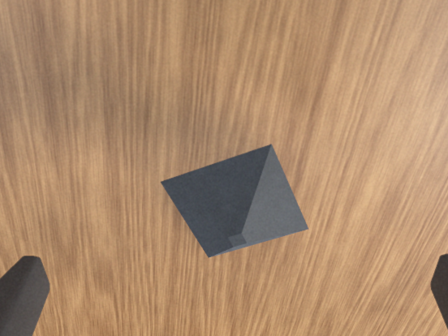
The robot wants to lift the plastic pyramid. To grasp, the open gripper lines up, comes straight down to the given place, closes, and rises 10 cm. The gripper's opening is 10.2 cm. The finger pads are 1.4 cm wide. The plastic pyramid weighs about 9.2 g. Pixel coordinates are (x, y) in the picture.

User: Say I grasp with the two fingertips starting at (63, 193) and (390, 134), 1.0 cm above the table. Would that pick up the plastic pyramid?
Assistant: No
